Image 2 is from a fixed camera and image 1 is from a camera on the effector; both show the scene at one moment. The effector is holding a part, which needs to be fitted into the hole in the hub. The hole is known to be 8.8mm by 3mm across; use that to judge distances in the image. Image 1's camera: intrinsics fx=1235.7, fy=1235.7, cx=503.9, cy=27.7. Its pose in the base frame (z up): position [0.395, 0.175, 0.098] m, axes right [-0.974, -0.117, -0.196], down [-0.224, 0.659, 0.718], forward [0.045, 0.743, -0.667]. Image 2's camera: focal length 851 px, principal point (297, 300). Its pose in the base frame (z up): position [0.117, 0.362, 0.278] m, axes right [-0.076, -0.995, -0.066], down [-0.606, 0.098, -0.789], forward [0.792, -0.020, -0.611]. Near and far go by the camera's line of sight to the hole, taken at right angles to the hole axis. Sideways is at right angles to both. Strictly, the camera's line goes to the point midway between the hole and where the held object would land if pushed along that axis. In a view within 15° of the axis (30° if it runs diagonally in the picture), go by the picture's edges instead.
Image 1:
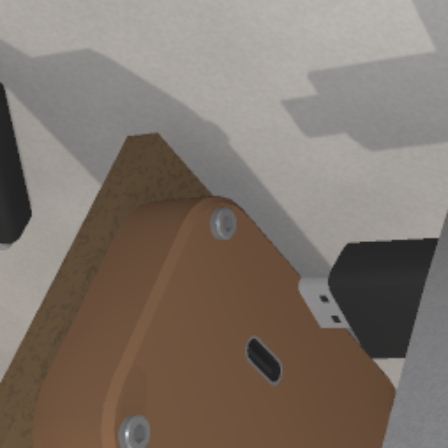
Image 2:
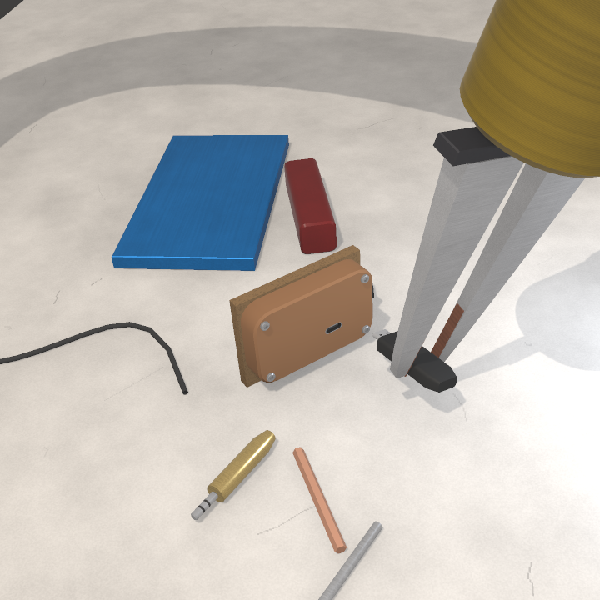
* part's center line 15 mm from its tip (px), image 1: (413, 299)
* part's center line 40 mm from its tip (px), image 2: (437, 377)
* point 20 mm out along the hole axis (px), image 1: (387, 357)
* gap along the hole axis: 16.3 mm
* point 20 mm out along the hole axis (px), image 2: (359, 350)
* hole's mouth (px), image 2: (333, 328)
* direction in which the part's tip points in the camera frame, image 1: [-0.89, 0.12, 0.43]
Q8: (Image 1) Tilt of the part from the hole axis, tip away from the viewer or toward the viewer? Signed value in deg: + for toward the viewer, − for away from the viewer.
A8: -1
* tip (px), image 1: (312, 302)
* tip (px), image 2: (379, 332)
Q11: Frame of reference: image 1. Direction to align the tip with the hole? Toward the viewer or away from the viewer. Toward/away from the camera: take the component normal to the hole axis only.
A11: away
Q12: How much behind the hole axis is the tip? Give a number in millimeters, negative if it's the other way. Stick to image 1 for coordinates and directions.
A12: -12.3
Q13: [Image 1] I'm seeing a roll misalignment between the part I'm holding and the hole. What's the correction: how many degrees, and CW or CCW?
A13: 11° CCW
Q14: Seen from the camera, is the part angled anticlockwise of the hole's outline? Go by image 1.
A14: No
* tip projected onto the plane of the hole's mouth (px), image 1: (209, 307)
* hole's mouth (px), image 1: (264, 360)
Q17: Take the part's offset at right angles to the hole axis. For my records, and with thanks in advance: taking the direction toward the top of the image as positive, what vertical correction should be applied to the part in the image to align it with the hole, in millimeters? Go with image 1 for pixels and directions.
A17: -7.3 mm
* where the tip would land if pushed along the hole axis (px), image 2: (357, 315)
